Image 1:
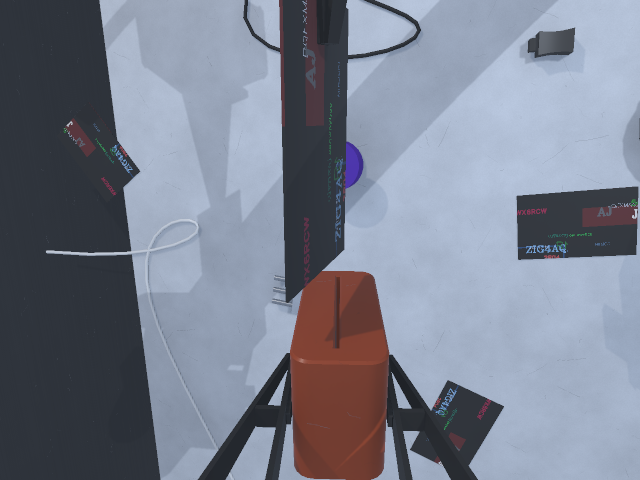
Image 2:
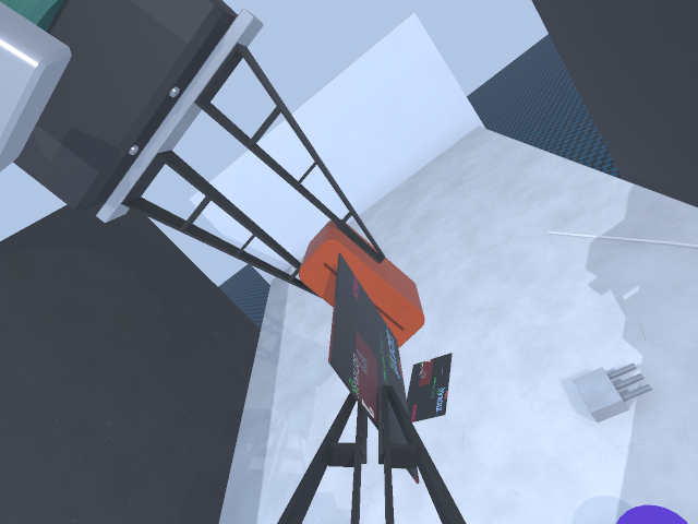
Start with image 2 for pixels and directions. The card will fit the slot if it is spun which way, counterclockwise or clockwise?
counterclockwise
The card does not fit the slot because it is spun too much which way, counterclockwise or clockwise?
clockwise
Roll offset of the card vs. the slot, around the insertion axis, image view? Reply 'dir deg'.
cw 17
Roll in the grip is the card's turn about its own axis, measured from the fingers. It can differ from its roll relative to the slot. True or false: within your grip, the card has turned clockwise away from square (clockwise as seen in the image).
False
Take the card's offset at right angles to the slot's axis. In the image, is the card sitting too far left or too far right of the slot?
Right
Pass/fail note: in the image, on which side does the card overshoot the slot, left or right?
Right
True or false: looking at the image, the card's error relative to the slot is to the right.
True
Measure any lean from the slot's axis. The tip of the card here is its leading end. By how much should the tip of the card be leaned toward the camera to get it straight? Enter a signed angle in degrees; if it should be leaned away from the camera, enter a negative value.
-2°
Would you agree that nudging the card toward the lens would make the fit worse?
Yes
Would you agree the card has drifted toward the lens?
Yes
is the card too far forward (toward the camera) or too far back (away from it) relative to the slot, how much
too far forward, 6.3 mm
